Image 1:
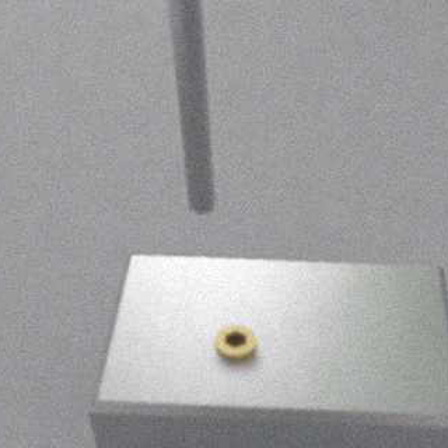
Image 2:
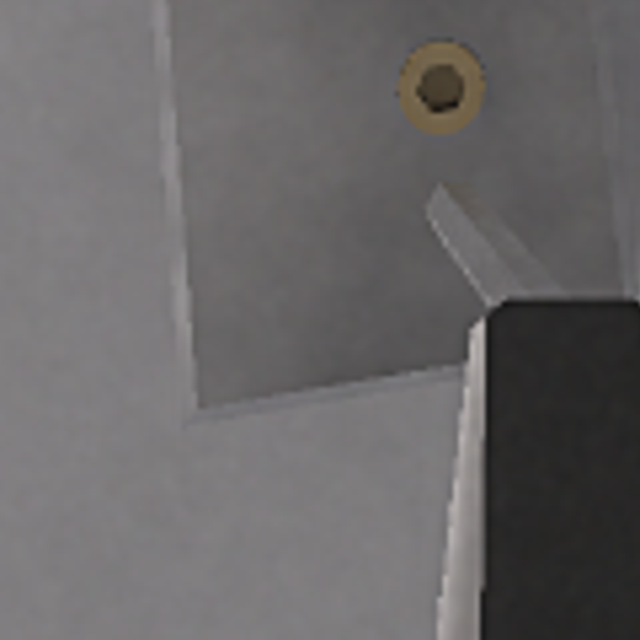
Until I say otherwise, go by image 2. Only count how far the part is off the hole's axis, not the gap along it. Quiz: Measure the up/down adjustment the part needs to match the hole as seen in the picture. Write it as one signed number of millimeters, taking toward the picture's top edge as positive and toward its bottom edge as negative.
+4.2 mm
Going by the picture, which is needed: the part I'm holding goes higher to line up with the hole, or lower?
higher
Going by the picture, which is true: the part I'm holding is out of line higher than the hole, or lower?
lower
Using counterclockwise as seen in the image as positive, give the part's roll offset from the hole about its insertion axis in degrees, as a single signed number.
-7
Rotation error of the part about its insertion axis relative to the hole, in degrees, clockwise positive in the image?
+7
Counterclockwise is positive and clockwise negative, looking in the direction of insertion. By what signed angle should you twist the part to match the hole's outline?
+7°
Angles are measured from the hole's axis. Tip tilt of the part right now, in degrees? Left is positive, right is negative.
+7°
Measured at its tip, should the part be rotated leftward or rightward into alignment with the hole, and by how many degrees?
Rightward, 7°
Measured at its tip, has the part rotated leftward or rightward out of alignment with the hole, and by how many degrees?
Leftward, 7°
